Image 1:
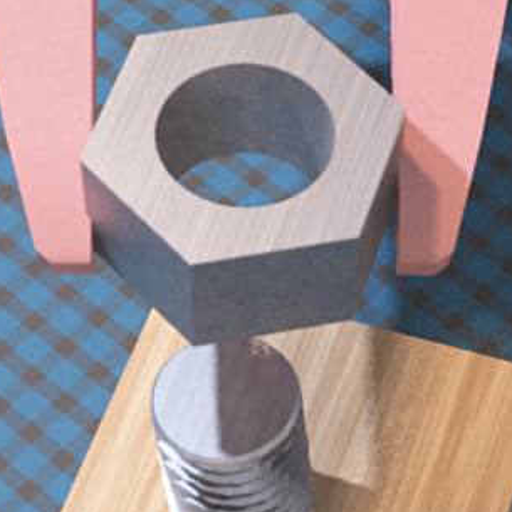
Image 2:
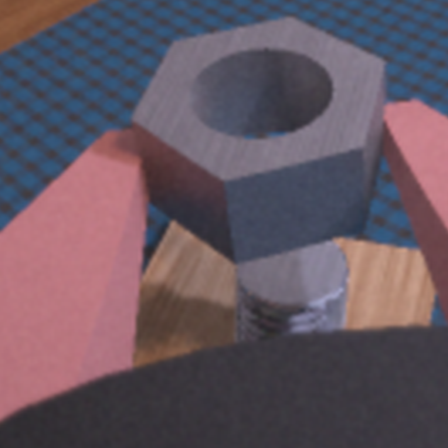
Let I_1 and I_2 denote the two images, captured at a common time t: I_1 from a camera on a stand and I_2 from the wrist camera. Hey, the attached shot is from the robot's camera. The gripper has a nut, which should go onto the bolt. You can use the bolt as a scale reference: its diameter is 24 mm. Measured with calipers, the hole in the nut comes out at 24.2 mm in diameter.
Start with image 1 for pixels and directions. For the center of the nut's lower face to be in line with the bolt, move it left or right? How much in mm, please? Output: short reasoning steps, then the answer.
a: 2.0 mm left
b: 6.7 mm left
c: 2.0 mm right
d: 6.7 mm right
Leading end at [245, 222], bolt at [225, 395]
Gap along the axis ≈ 34.7 mm
Pushed straight on, it lands at [263, 352]
Its miss has a component of 44.1 px right
Scale that way ≈ 6.54 px/mm
Offset = 44.1 / 6.54 = 6.7 mm
Final answer: b
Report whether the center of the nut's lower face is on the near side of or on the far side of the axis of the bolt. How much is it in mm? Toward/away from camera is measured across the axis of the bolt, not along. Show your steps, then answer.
Image 1: leading end at [245, 222], bolt at [225, 395]
Image 2: leading end at [269, 175], bolt at [292, 265]
Let g be the gap along the axis, d the offset away from image 1's camera, and s the offset to the right in image 1
s ≈ 6.7 mm
In image 1 it looks 23.7 mm out along the axis: 0.52 g + 0.85 d - 0.02 s = 23.7
In image 2 it looks 16.3 mm out along the axis: 0.65 g - 0.74 d - 0.19 s = 16.3
Solving: g = 34.8 mm, d = 6.8 mm
Final answer: 6.8 mm to the far side
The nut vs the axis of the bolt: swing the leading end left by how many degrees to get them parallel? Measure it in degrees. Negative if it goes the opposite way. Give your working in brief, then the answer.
Leading end at [245, 222]
20 mm back along its center line: [245, 135]
If it were straight, that would be at [234, 135]
The difference has a component of 11.2 px right
At about 7.5 px/mm, that's 11.2 / 7.5 = 1.5 mm
Its tail end leans asin(1.5 / 20) = 4° that way, so its leading end points left
Final answer: -4
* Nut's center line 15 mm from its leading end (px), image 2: [263, 114]
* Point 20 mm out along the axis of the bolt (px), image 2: [295, 200]
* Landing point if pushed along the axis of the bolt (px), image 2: [267, 293]
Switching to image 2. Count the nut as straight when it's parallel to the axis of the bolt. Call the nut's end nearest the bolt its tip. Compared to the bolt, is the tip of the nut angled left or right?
Right.
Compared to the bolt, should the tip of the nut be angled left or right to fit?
Left.
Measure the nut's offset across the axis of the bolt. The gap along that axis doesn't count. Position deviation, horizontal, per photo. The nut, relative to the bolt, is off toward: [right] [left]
Left
